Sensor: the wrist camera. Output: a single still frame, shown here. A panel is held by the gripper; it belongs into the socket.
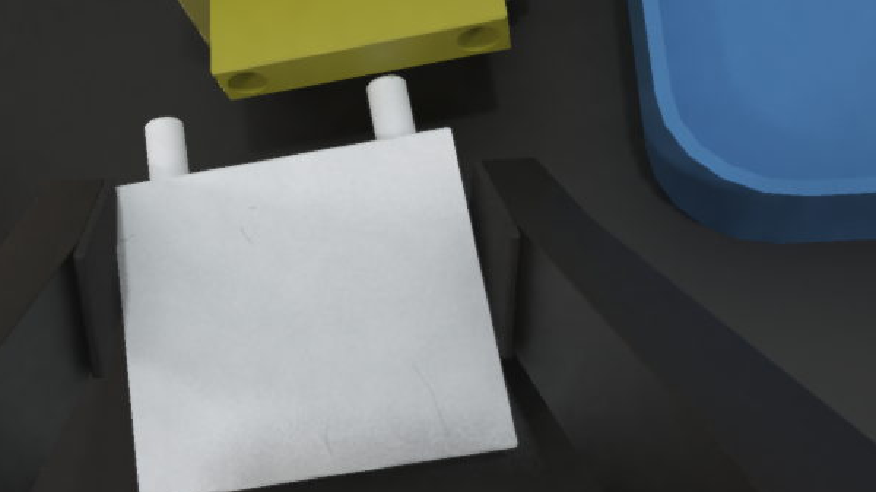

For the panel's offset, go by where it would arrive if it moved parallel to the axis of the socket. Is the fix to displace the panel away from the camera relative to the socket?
No

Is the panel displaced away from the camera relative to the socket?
Yes

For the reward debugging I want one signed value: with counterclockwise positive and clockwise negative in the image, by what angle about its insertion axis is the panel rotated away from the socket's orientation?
-8°

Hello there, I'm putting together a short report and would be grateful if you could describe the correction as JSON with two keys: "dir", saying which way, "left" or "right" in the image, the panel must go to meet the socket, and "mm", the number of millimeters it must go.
{"dir": "right", "mm": 15.4}

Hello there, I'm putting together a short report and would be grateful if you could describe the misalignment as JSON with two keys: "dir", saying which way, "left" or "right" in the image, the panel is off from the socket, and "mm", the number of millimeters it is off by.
{"dir": "left", "mm": 15.4}

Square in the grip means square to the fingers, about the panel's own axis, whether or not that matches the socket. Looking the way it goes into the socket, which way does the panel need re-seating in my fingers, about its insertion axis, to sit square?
Clockwise

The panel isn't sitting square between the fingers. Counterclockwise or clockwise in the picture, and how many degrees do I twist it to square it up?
Clockwise, 6°

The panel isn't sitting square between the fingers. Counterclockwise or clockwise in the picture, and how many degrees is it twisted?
Counterclockwise, 6°

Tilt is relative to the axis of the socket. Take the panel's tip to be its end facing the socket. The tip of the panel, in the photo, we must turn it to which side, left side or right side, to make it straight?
right

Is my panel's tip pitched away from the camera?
No.

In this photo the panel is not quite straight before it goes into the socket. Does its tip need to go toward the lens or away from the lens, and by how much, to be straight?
Away from the lens, 9°

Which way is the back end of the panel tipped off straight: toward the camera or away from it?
The back end is tipped away from the camera.
